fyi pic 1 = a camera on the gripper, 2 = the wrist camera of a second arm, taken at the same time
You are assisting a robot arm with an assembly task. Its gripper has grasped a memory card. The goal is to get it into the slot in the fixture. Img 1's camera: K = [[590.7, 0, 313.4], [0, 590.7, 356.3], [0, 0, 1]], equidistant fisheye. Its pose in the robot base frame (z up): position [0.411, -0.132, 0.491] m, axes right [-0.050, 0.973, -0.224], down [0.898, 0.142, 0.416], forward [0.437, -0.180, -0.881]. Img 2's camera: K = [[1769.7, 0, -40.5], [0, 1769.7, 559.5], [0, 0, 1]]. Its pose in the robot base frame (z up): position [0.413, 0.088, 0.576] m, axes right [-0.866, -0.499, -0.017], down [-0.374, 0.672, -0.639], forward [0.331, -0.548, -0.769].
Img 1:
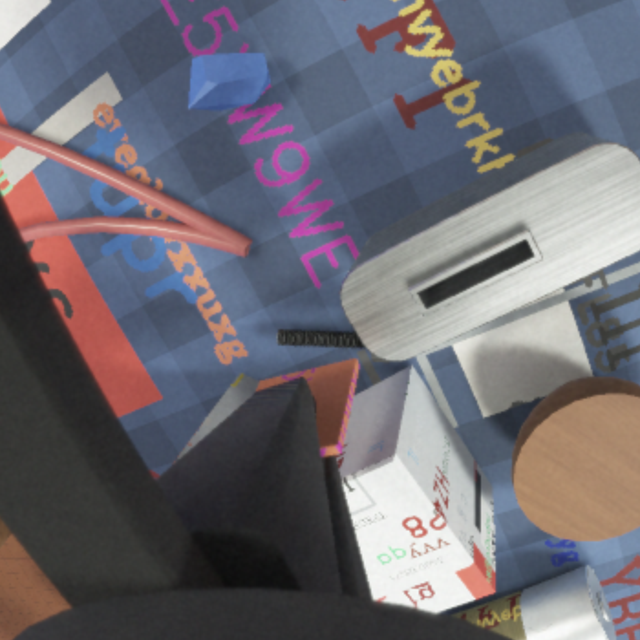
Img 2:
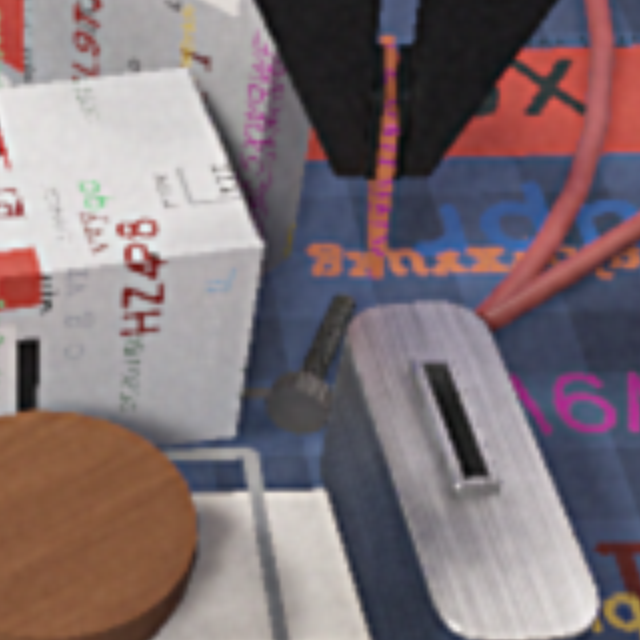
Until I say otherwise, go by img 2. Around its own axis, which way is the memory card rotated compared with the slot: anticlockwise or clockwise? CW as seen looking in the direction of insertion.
clockwise

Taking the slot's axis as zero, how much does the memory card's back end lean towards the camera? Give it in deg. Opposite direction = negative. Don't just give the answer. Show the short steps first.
Leading end at (374, 231)
30 mm back along its center line: (388, 90)
If it were straight, that would be at (404, 87)
The difference has a component of 5.0 px nearer to the camera
At about 3.66 px/mm, that's 5.0 / 3.66 = 1.4 mm
Its back end leans asin(1.4 / 30) = 3° that way, so its leading end points further from the camera
So: 3

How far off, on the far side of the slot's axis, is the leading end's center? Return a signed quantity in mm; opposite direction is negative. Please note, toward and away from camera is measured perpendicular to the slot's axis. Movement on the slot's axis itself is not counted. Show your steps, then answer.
Img 2: leading end at (374, 231), slot at (455, 418)
Img 1: leading end at (308, 373), slot at (475, 274)
Let g be the gap along the axis, d the offset away from img 2's camera, and s the offset to the right in img 2
s ≈ -20.0 mm
In img 2 it looks 28.2 mm out along the axis: 0.72 g + 0.69 d + 0.03 s = 28.2
In img 1 it looks -39.8 mm across the axis (right is positive): -1.0 d + 0.04 s = -39.8
Solving: g = 2.6 mm, d = 39.0 mm
So: 39.0

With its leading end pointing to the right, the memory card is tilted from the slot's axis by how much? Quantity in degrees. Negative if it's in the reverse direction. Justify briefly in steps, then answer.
Leading end at (374, 231)
30 mm back along its center line: (388, 90)
If it were straight, that would be at (404, 87)
The difference has a component of 14.9 px to the left
At about 6.25 px/mm, that's 14.9 / 6.25 = 2.4 mm
Its back end leans asin(2.4 / 30) = 5° that way, so its leading end points to the right
So: 5
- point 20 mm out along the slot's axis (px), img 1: (479, 306)
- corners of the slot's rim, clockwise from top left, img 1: (416, 292), (526, 238), (535, 256), (426, 309)
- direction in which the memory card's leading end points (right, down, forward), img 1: [0.17, -0.48, 0.86]
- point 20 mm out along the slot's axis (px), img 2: (480, 326)
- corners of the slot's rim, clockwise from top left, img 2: (420, 362), (446, 360), (491, 477), (463, 479)
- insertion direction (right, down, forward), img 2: [0.02, 0.64, 0.77]
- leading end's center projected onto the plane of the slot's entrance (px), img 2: (372, 243)
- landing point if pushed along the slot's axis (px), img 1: (311, 368)
